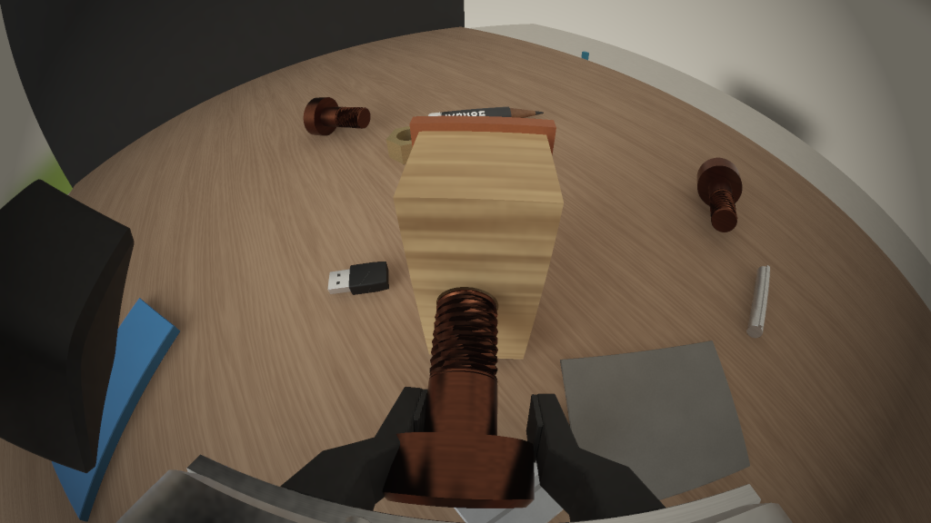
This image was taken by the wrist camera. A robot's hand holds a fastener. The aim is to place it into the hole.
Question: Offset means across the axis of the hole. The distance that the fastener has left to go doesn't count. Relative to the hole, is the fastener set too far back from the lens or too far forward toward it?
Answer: Too far forward toward the lens, 2.7 mm.
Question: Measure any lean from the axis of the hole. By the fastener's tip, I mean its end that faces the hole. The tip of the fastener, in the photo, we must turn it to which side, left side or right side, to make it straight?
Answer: right
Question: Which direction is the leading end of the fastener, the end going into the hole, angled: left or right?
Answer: left
